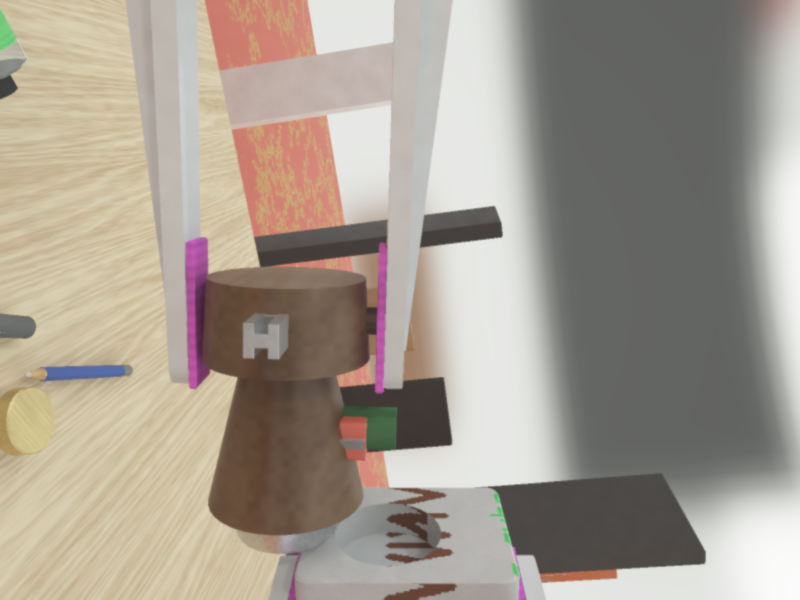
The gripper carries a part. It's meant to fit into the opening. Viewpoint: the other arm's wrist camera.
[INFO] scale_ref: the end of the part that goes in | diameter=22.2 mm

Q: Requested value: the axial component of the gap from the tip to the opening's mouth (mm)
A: 0.9
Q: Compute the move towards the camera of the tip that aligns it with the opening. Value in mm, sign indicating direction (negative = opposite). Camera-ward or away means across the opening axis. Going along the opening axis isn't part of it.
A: 3.3
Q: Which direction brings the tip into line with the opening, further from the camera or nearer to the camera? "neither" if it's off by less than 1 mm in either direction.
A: Nearer
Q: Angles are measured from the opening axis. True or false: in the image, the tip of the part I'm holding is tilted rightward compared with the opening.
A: False
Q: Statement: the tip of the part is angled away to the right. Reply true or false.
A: false
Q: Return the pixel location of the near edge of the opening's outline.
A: [393, 565]
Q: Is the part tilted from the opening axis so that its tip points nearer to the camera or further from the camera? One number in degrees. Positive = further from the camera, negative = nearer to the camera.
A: -3
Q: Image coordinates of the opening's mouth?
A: [388, 532]
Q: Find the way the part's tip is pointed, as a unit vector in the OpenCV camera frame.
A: [-0.03, 0.98, 0.17]
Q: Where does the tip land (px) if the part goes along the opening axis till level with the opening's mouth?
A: [287, 530]
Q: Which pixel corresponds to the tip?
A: [287, 526]
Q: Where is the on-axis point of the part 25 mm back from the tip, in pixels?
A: [287, 419]
